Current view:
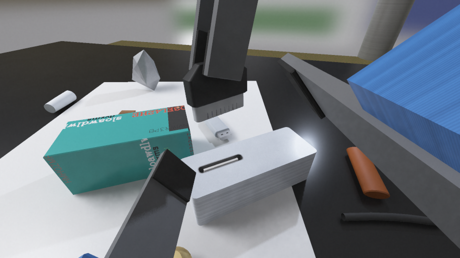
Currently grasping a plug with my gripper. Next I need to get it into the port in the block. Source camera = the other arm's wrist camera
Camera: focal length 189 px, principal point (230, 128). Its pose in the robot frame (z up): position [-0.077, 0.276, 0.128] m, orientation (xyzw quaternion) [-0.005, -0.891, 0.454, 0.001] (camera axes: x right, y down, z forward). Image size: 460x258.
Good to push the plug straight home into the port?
Not yet. Swing the plug's rear end 3° right and 6° towards the camera, pivoting on its lower end. Twist it 12° clockwise, as seen from its rear end. Move the plug 0.7 mm left and 0.7 mm away from the camera. Then guide it straight in.

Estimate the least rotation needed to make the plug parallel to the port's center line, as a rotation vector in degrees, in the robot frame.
[-6, -3, 0]

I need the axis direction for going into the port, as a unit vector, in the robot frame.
[0.00, 0.00, -1.00]

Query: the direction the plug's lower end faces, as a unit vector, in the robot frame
[-0.05, 0.10, -0.99]

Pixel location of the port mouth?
(221, 163)

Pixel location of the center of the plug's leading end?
(220, 112)

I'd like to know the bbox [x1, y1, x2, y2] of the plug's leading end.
[194, 104, 242, 122]

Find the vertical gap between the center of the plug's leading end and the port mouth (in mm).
41.7

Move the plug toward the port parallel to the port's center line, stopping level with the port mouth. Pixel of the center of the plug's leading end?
(222, 163)
